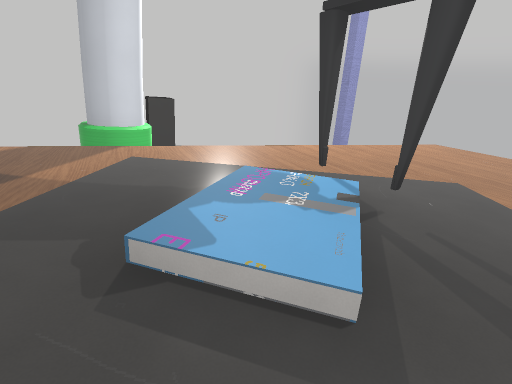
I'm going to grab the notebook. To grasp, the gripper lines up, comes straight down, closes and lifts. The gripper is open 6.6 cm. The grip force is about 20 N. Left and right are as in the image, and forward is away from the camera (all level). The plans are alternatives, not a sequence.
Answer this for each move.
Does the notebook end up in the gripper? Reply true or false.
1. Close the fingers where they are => false
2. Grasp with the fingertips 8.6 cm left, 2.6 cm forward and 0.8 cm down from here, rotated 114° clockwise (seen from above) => false
